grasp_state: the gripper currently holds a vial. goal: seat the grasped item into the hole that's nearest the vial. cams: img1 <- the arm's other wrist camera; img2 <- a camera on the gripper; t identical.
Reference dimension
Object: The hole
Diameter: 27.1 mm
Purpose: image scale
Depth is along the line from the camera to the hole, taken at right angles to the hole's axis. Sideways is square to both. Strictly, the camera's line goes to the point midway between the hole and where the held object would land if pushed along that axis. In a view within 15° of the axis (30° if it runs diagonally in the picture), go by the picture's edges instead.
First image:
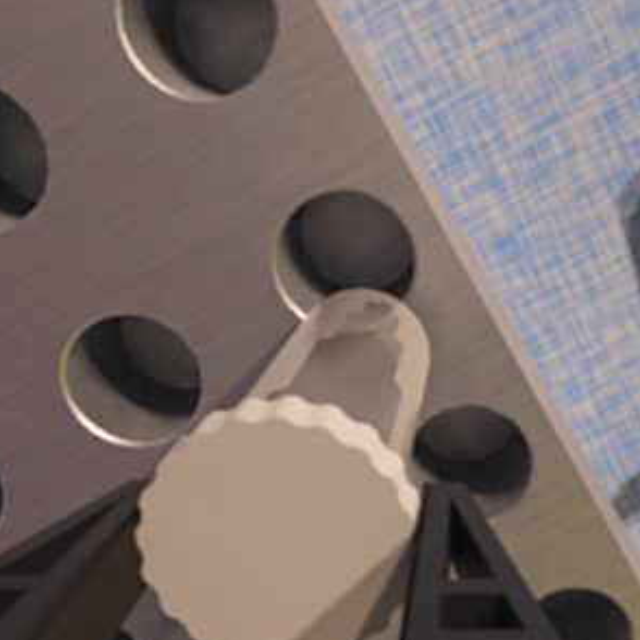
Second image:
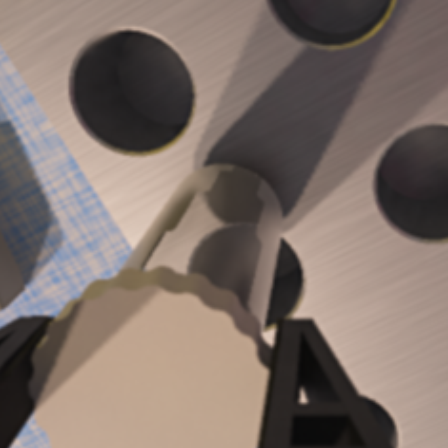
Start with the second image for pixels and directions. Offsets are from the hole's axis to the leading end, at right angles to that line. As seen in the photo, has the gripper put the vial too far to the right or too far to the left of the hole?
It has put it too far to the left.
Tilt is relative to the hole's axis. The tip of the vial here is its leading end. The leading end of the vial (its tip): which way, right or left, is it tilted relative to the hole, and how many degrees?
Left, 2°
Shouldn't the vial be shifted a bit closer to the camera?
No
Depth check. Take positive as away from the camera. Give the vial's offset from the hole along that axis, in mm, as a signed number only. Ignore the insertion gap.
-13.6
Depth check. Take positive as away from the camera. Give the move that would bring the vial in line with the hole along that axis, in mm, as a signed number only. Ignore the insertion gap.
+13.6
